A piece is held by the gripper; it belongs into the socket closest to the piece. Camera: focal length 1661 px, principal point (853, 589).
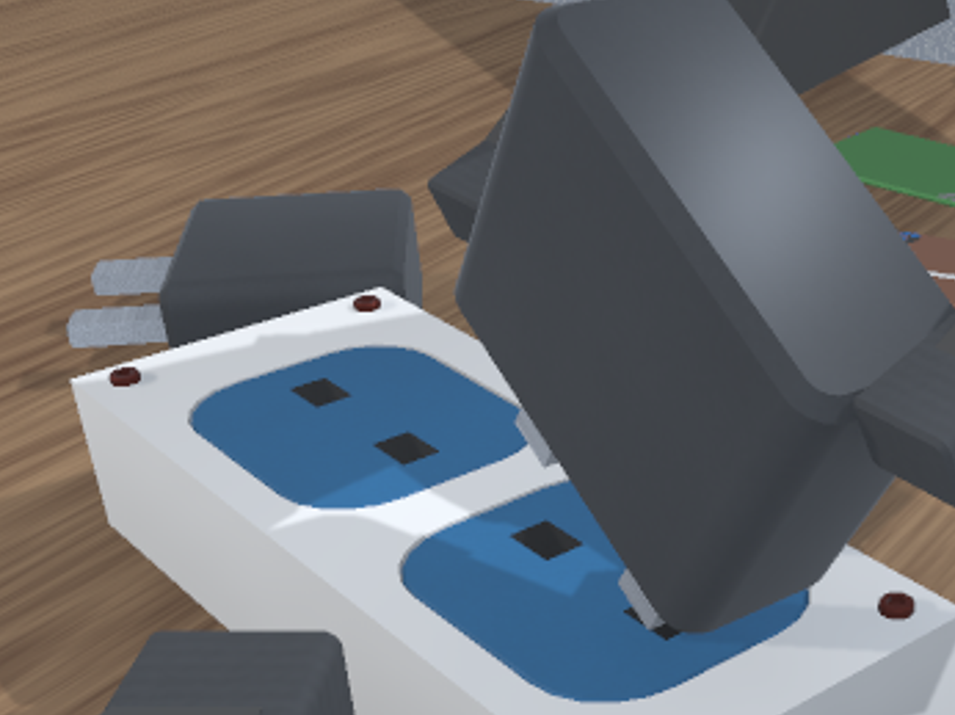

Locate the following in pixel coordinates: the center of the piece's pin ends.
(594, 521)
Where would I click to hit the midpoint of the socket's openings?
(602, 576)
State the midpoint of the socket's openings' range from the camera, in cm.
19.0 cm
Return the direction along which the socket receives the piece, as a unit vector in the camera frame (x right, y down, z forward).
[-0.01, 0.84, 0.54]
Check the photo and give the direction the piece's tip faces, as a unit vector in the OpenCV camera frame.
[-0.38, 0.49, 0.79]
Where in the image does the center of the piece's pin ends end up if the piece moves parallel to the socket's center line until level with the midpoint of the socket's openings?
(600, 588)
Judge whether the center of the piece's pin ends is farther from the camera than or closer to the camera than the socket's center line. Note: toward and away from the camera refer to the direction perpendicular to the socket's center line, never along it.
closer
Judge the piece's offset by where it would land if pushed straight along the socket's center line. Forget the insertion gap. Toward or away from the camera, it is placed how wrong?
Too much toward the camera
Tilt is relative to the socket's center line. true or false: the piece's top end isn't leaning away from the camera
true
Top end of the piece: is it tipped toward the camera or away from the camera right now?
toward
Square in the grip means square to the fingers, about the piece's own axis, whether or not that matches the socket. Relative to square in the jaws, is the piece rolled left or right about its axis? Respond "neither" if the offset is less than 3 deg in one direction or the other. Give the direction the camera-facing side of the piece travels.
neither
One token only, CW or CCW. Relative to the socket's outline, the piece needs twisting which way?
CCW
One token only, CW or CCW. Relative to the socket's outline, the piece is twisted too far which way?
CW
